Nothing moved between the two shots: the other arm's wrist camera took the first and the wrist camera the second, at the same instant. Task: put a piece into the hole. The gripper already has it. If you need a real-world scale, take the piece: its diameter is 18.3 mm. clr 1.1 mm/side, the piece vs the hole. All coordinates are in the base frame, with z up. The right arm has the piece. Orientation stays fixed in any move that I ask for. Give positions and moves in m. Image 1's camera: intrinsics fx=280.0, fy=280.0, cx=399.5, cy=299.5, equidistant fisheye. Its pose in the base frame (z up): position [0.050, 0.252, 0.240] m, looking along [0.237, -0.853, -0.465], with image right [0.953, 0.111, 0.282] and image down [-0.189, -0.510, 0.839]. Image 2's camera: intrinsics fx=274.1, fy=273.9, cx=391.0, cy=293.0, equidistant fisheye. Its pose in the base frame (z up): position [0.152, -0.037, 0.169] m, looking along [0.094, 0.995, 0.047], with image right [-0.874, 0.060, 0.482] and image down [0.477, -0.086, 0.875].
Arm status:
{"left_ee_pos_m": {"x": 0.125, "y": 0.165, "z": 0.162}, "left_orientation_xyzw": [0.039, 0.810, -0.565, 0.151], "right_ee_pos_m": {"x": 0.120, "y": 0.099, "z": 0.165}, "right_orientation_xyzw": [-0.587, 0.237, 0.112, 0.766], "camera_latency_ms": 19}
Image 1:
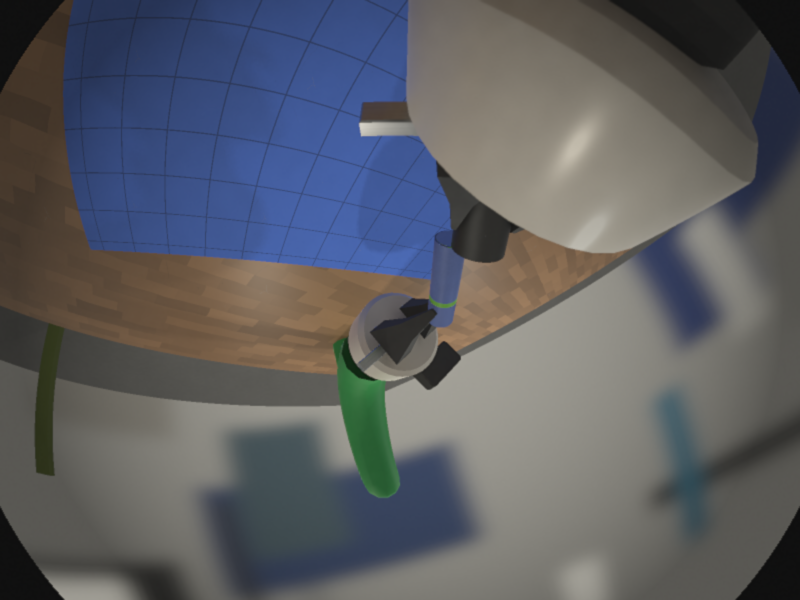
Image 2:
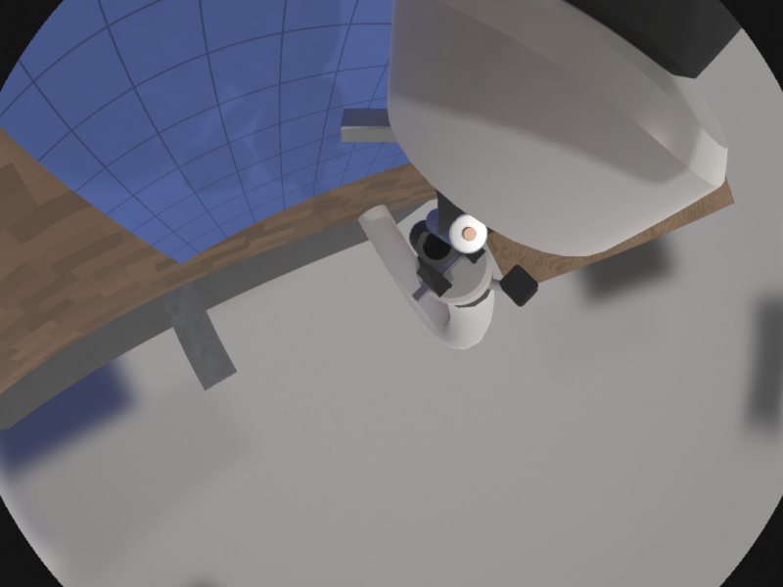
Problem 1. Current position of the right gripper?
{"x": 0.120, "y": 0.099, "z": 0.165}
